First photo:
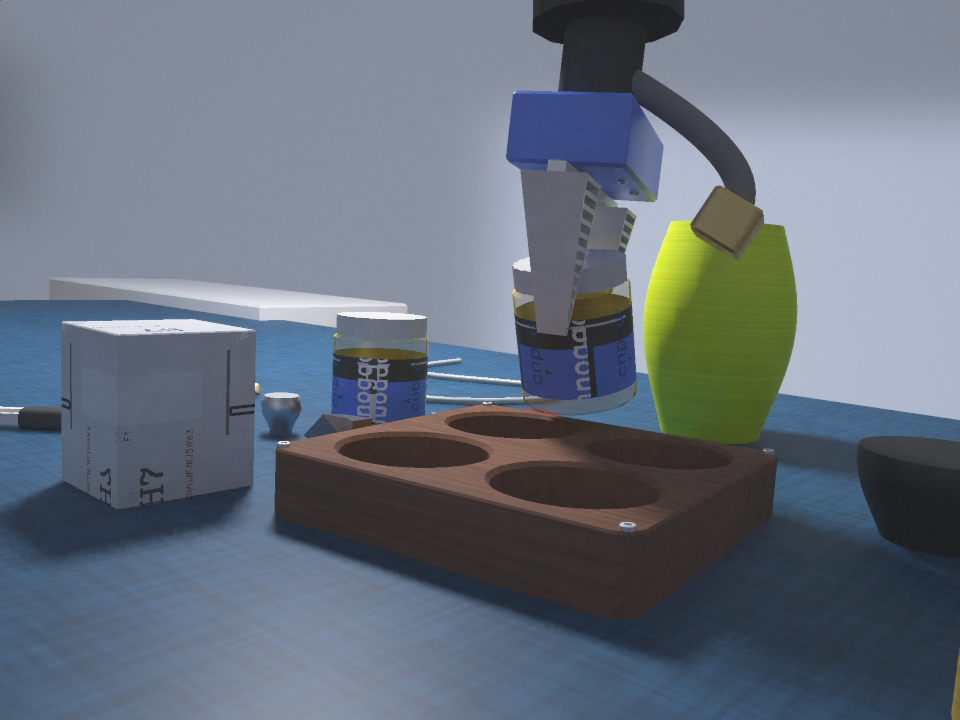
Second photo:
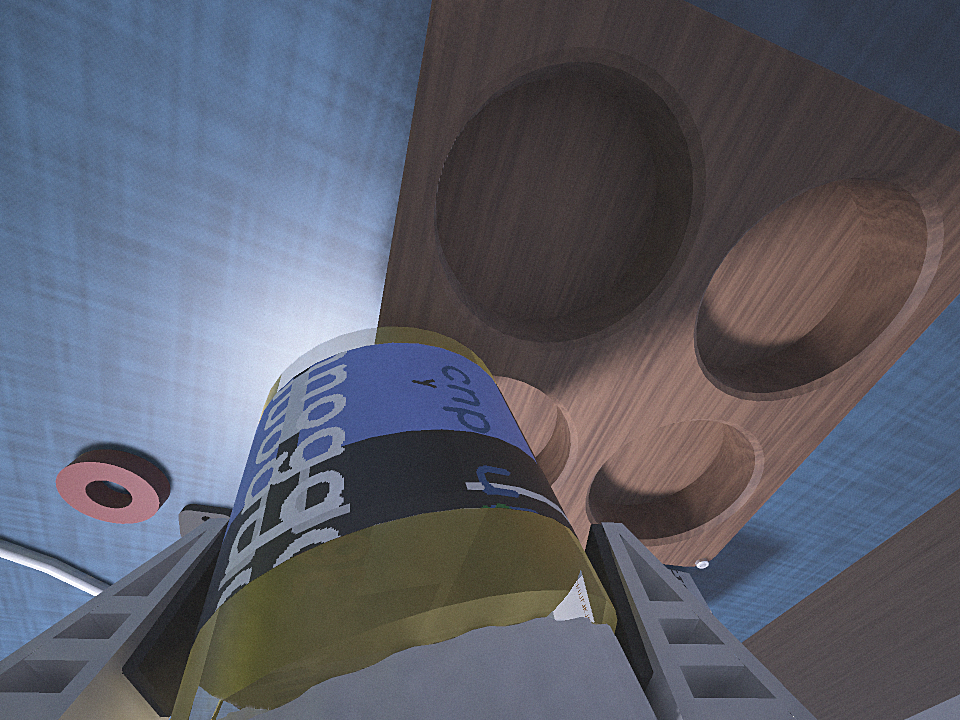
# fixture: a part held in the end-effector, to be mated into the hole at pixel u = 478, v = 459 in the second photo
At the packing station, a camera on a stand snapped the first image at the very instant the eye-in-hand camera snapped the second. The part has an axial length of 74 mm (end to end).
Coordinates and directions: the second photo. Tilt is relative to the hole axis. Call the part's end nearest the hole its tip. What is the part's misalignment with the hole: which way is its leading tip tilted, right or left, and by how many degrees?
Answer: Left, 12 degrees
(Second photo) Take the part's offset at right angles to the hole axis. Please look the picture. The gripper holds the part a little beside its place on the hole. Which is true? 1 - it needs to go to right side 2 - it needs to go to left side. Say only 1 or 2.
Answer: 1
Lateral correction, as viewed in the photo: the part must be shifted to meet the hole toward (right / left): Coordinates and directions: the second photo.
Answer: Right
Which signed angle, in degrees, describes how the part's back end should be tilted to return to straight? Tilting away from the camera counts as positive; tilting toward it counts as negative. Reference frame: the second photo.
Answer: -5°
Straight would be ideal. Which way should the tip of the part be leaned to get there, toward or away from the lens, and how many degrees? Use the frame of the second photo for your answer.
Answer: Away from the lens, 5°
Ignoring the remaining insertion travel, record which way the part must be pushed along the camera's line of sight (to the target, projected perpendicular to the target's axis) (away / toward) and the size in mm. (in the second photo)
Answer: Away, 27.2 mm
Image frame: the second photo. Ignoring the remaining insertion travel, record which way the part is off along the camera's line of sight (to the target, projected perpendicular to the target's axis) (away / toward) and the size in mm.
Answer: Toward, 27.2 mm
